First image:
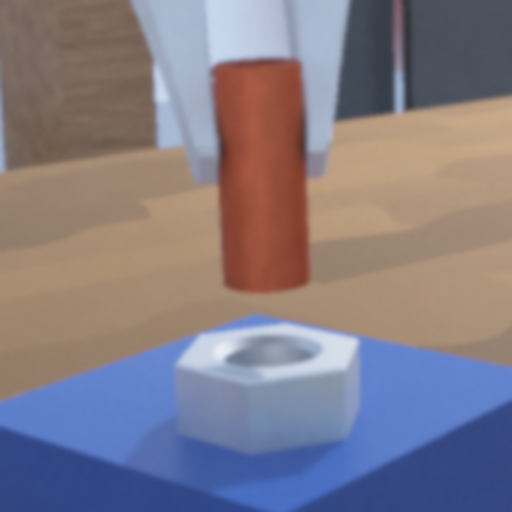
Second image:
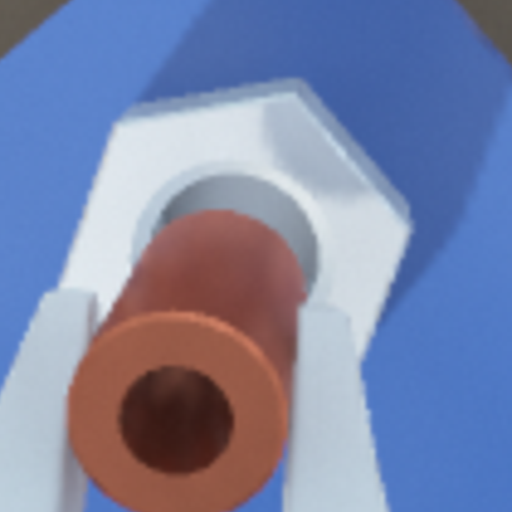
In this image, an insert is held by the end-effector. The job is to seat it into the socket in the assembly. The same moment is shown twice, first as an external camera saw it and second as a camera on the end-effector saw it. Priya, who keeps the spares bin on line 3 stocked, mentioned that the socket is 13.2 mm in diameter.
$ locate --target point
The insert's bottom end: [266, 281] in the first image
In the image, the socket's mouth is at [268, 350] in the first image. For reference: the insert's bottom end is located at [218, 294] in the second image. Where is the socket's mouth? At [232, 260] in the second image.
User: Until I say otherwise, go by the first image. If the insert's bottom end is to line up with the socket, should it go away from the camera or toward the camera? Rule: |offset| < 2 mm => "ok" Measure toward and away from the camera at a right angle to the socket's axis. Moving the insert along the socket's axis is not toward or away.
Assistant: ok
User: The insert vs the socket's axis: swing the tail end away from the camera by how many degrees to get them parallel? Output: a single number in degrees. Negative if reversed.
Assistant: 0
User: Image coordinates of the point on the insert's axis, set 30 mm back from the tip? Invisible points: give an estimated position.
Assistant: [257, 68]
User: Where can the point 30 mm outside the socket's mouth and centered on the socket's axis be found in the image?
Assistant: [261, 141]
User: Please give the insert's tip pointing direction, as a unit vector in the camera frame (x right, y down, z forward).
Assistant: [0.04, 0.98, 0.21]
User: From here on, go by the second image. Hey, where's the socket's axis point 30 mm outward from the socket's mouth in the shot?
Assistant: [193, 363]
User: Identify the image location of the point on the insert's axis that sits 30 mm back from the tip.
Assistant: [177, 416]
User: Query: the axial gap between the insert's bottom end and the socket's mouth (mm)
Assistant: 10 mm
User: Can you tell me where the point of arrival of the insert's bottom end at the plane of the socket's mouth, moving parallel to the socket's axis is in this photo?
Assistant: [230, 265]
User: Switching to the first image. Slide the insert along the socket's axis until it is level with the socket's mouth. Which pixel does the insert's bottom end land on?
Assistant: [269, 349]
